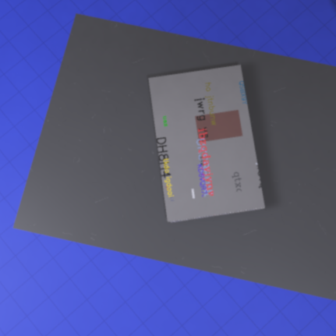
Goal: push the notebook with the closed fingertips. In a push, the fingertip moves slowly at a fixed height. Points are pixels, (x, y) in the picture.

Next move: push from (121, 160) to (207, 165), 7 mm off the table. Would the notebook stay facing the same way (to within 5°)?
No.
